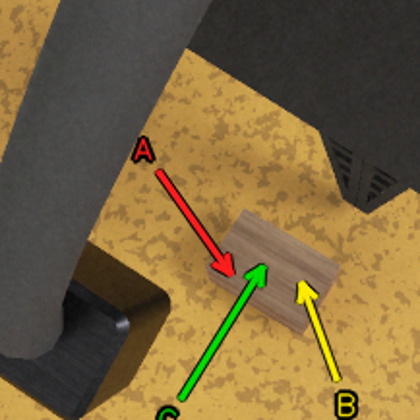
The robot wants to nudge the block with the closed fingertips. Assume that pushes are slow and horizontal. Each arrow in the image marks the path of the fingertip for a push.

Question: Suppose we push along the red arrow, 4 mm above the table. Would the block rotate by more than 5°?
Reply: Yes.
